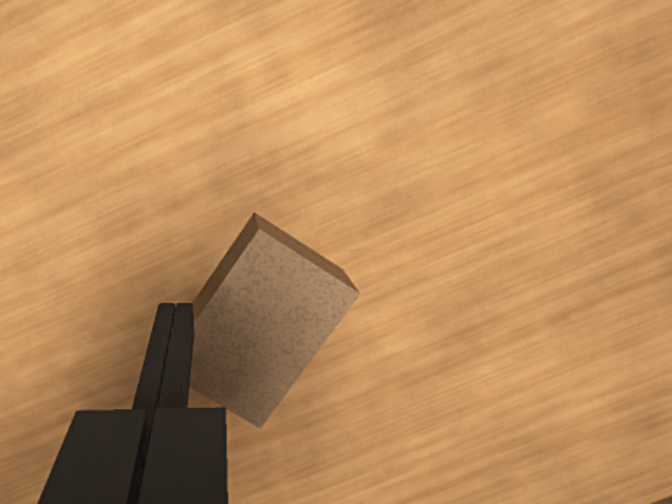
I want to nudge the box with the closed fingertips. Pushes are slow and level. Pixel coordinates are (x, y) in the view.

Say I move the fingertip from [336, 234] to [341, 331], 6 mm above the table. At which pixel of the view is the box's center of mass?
[257, 316]

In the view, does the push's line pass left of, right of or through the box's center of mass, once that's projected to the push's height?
Right of it

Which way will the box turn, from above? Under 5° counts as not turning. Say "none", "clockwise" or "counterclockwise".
clockwise
